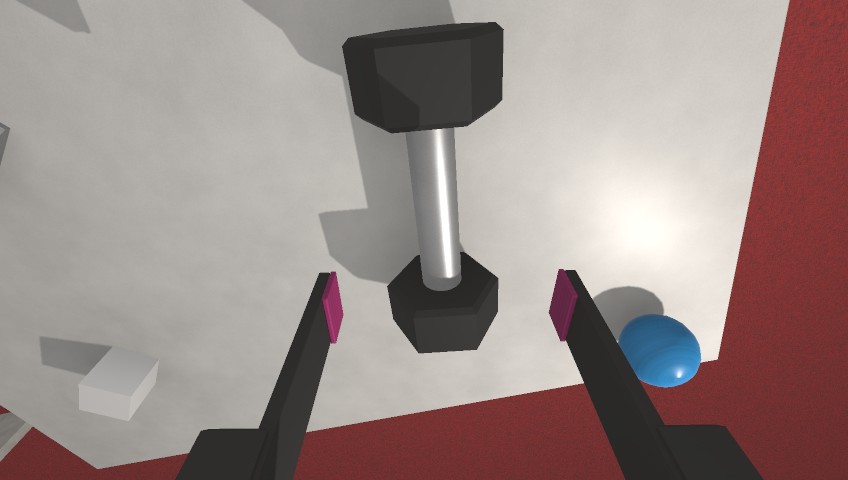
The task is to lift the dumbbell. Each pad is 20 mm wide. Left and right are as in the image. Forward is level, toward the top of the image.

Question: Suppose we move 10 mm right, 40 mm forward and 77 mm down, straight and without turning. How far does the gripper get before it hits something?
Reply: About 72 mm

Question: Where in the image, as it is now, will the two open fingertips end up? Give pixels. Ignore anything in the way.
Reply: (381, 121) and (540, 119)

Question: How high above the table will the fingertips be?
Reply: 34 mm

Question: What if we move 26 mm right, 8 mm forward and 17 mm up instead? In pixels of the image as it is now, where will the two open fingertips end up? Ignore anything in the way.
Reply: (411, 310) and (659, 308)

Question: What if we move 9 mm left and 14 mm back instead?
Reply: (321, 321) and (522, 319)

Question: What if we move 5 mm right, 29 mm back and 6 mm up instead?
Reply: (359, 361) and (556, 359)

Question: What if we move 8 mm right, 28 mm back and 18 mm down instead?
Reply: (375, 314) and (547, 312)
